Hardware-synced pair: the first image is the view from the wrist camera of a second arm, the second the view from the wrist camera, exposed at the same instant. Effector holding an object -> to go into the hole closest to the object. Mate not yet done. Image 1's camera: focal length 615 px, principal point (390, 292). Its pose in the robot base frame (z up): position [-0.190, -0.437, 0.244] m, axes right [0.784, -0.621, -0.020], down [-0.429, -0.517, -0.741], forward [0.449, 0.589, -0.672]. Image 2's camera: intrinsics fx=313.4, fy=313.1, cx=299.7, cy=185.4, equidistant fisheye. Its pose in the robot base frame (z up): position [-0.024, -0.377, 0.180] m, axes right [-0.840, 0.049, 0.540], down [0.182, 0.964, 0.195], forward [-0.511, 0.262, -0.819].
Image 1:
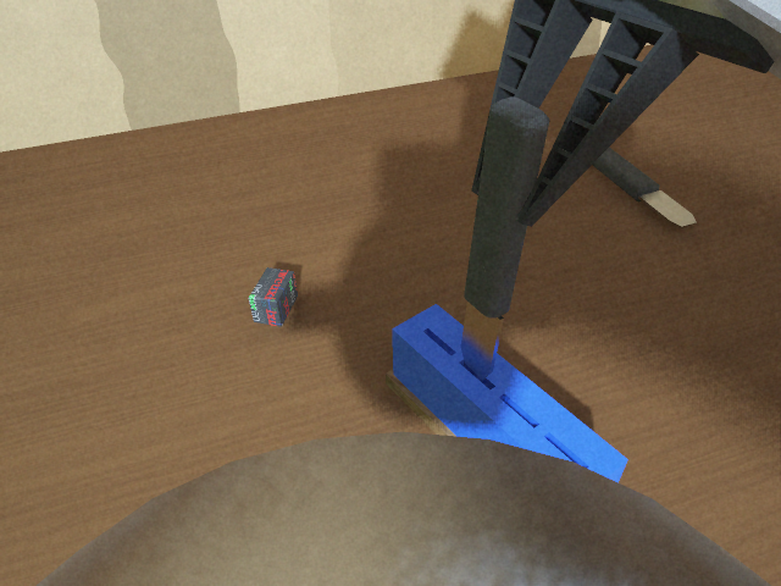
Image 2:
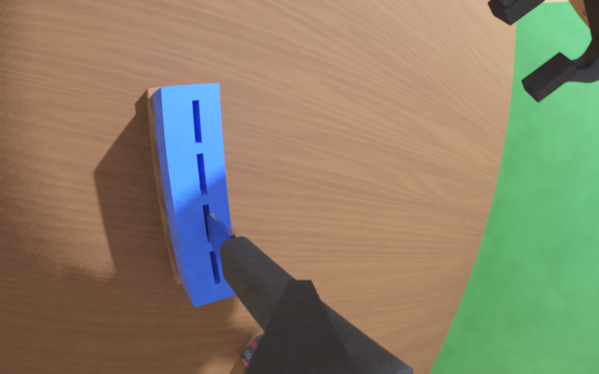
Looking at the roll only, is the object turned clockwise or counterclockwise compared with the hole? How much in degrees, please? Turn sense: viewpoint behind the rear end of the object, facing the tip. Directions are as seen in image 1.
2 degrees clockwise
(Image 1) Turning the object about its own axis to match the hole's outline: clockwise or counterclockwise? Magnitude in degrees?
2 degrees counterclockwise
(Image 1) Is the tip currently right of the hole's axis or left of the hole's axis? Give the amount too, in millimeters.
1.2 mm left
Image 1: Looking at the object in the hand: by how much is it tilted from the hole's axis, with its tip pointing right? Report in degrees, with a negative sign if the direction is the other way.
-3
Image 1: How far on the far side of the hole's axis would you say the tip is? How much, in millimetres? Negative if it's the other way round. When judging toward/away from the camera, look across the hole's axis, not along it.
1.2
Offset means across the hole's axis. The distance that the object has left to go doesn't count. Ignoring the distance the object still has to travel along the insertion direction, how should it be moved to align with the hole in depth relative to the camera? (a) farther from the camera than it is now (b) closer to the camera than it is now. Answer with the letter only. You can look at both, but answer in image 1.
b
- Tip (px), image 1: (474, 371)
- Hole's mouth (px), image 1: (476, 374)
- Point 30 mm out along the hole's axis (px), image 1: (482, 324)
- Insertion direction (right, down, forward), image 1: [0.02, 0.74, 0.67]
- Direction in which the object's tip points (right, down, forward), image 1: [-0.02, 0.74, 0.67]
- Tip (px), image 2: (208, 227)
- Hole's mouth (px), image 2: (208, 223)
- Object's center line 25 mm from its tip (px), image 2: (223, 245)
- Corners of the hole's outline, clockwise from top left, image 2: (202, 205), (208, 204), (214, 241), (207, 243)
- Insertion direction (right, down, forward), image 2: [-0.54, -0.20, 0.82]
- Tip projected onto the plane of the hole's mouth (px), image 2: (208, 227)
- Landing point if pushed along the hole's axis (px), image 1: (474, 371)
